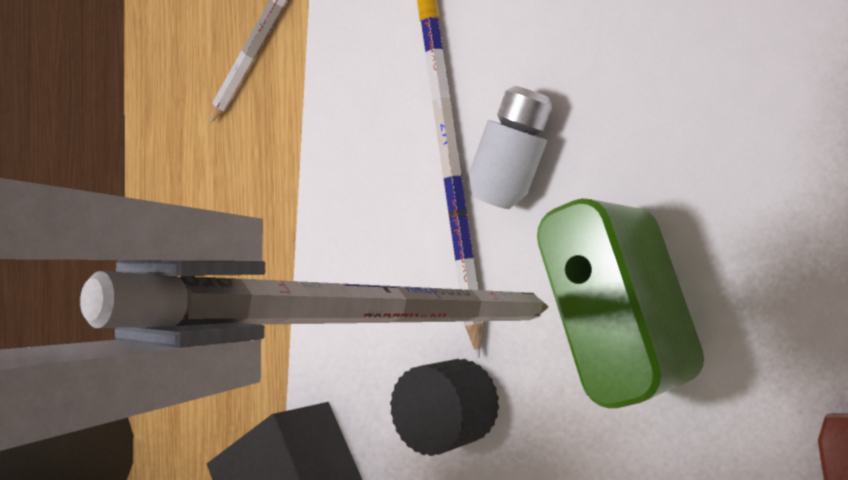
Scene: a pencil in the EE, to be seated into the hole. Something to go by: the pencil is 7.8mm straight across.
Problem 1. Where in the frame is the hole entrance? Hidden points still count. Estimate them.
(578, 269)
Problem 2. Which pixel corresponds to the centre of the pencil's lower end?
(547, 306)
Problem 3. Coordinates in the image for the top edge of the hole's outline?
(577, 254)
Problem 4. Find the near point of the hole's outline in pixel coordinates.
(592, 268)
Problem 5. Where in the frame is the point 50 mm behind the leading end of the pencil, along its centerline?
(446, 305)
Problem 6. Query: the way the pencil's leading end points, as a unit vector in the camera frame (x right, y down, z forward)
[0.60, 0.08, 0.80]
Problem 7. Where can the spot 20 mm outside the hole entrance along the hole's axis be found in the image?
(546, 269)
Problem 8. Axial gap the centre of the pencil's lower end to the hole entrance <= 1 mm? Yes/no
No
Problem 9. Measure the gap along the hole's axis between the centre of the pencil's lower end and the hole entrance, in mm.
3.3 mm
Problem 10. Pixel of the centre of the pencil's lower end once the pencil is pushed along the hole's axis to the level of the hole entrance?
(552, 306)
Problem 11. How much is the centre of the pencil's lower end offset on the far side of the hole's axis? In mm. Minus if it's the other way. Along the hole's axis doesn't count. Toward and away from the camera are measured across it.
8.6
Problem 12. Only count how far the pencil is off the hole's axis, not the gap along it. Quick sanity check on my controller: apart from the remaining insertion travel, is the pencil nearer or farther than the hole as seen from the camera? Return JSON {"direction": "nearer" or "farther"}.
{"direction": "farther"}
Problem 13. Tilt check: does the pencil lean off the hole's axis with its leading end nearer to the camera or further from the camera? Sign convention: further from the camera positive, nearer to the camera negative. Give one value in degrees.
-1
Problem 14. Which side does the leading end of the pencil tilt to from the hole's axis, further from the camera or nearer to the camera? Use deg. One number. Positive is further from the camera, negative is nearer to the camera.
-1
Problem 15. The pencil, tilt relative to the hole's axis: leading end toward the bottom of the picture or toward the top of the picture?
Down
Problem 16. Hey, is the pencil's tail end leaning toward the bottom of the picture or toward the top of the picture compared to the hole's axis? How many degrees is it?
Up, 3 deg
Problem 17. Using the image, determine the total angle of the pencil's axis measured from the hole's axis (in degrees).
3 deg
